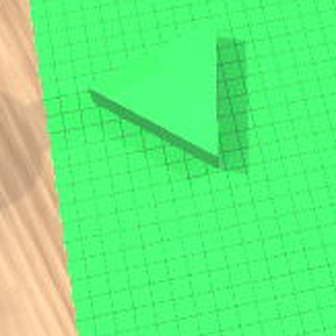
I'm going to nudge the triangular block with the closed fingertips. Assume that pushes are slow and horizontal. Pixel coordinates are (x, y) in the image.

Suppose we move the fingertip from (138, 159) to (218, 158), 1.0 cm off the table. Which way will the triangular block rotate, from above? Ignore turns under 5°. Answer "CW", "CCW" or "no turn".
CCW

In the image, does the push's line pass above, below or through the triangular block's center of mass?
Below it

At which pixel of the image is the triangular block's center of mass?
(174, 93)

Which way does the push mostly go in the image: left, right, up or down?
right
